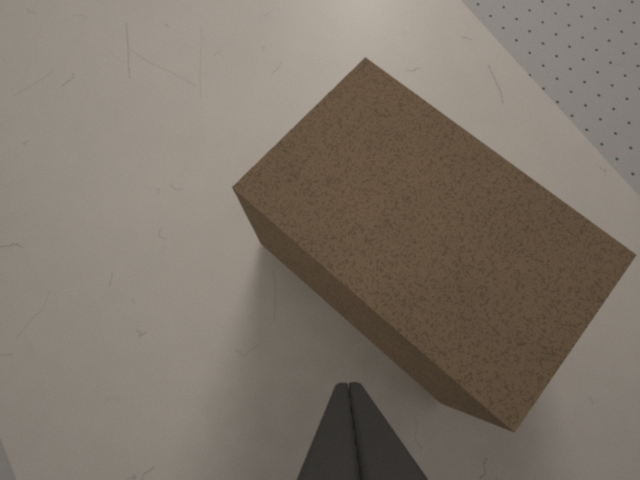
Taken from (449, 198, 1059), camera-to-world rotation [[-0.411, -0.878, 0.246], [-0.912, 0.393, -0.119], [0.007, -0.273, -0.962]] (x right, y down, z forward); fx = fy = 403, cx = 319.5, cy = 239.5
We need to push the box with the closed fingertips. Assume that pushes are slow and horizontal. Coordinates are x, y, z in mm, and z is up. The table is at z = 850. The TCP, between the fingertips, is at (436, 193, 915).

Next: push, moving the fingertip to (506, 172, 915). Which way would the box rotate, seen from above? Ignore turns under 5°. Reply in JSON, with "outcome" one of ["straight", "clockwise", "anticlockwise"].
{"outcome": "clockwise"}

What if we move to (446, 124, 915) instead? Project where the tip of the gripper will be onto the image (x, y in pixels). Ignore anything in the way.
(507, 275)

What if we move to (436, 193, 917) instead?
(348, 386)

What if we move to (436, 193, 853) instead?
(338, 376)

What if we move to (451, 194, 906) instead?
(327, 345)

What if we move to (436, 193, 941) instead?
(354, 392)

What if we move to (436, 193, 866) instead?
(339, 377)

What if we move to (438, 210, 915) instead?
(298, 402)

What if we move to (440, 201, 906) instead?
(321, 382)
